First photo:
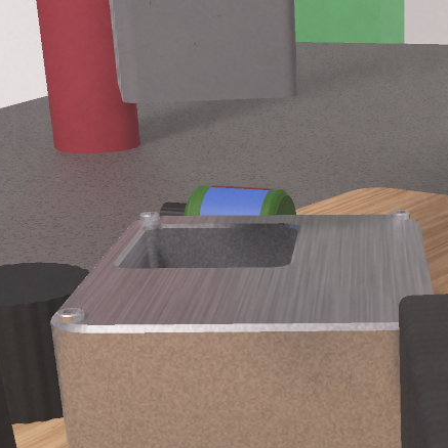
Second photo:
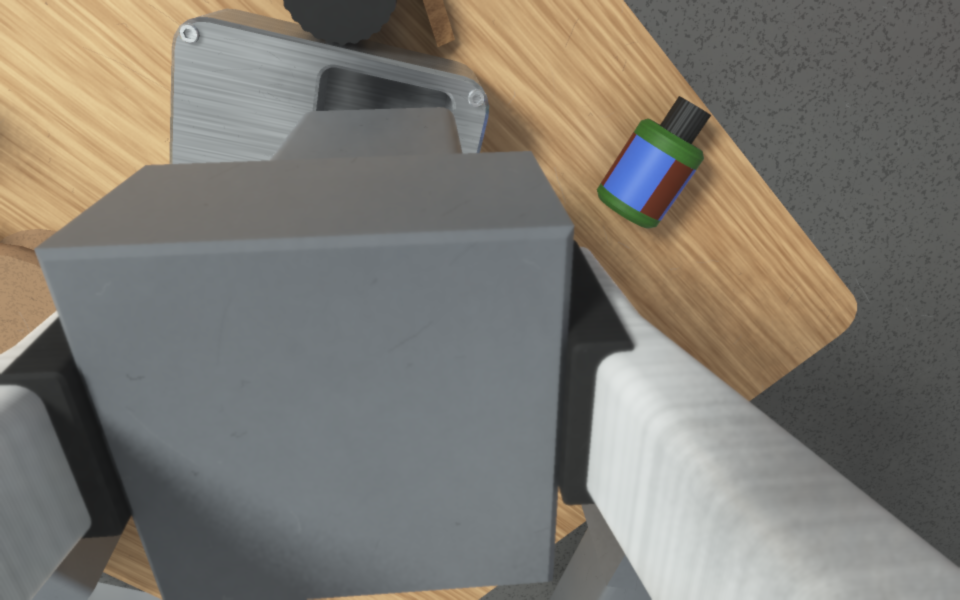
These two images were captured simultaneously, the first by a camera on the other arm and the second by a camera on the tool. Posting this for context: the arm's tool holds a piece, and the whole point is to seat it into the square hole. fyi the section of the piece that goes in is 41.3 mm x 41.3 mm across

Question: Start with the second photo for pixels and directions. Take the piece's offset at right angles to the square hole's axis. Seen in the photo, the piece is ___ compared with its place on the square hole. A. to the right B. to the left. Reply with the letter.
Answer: A

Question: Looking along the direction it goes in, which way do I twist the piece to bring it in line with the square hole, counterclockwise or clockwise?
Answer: Twist it 14.2° clockwise.

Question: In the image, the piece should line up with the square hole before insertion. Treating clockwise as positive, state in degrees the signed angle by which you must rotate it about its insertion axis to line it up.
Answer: +14.2°

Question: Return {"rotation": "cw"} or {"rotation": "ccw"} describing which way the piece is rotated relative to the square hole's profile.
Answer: {"rotation": "ccw"}

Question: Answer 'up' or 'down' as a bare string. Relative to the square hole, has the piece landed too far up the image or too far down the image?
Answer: down

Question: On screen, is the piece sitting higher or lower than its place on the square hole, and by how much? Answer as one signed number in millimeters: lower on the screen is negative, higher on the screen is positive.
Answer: -0.7 mm

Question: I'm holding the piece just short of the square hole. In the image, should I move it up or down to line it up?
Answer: up
